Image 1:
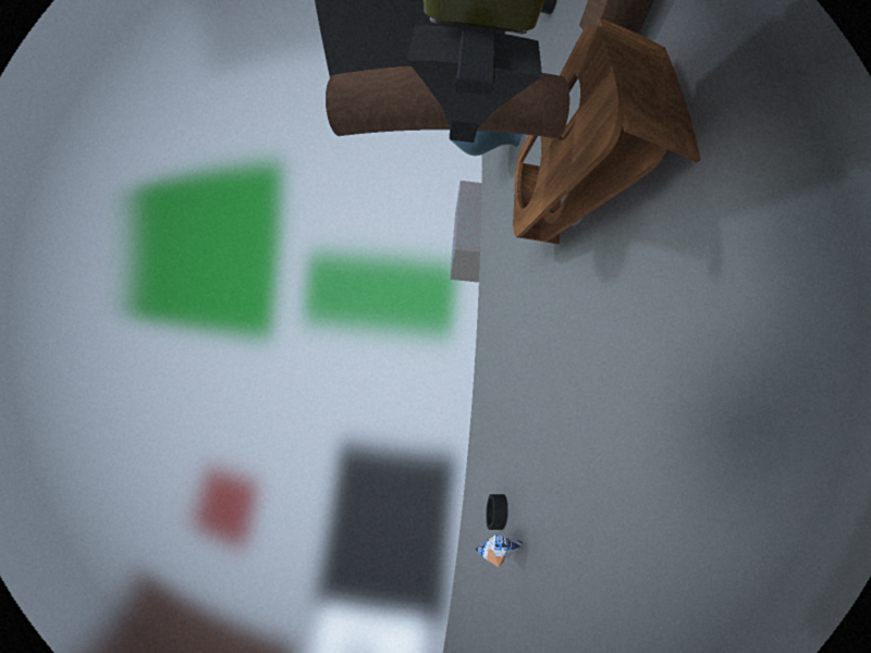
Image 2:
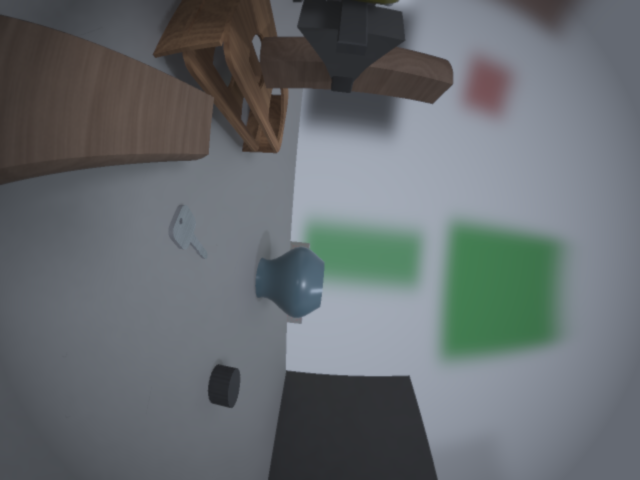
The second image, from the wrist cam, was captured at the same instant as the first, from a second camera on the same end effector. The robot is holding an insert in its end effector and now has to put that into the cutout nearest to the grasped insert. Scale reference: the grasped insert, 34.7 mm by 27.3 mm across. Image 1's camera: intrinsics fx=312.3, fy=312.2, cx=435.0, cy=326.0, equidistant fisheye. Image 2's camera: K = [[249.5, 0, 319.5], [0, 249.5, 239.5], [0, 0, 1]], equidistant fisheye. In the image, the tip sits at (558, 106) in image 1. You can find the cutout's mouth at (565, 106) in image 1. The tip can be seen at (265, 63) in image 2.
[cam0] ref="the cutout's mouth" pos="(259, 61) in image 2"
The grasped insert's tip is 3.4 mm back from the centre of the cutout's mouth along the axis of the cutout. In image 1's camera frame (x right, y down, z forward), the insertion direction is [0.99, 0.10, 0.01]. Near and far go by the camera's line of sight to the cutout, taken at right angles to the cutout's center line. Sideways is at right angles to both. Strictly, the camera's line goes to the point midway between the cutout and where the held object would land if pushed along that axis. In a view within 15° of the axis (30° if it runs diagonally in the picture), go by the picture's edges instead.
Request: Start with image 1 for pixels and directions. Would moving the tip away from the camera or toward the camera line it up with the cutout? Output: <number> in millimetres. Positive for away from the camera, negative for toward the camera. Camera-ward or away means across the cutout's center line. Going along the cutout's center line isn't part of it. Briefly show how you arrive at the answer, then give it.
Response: Image 1: tip at (558, 106), cutout at (565, 106)
Image 2: tip at (265, 63), cutout at (259, 61)
Let g be the gap along the axis, d the offset away from image 1's camera, and s the offset downward in image 1
s ≈ 1.2 mm
In image 1 it looks 3.7 mm out along the axis: 0.95 g + 0.31 d = 3.7
In image 2 it looks 1.3 mm across the axis (down is positive): 0.99 d - 0.14 s = 1.3
Solving: g = 3.4 mm, d = 1.5 mm
Answer: -1.5
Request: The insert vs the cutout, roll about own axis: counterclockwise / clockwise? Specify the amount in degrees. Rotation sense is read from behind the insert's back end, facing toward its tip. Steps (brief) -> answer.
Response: Across its tip, its midline runs from (554, 88) to (561, 127)
Matched to the cutout, that would run from (554, 88) to (561, 127)
So it's rolled about 0°
Answer: 0°
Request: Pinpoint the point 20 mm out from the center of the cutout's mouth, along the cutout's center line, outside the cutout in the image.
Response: (527, 97)
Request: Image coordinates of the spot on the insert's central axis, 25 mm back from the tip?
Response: (509, 100)
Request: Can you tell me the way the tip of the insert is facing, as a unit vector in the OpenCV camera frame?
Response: [1.00, 0.03, -0.05]
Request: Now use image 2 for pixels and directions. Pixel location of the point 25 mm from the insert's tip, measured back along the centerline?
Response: (306, 63)
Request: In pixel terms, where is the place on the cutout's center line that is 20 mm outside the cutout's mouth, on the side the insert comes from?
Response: (292, 61)
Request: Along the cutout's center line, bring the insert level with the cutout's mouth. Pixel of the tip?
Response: (259, 63)
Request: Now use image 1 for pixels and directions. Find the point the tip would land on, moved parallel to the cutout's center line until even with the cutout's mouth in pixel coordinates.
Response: (564, 108)
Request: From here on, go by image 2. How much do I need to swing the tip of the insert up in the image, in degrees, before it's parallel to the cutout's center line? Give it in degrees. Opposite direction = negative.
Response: +1
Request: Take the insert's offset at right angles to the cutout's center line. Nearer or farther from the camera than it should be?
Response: farther
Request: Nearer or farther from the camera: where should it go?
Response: nearer
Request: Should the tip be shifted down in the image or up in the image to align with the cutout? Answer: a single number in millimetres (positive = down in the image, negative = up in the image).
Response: -1.3
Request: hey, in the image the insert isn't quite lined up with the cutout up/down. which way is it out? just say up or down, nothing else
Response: down
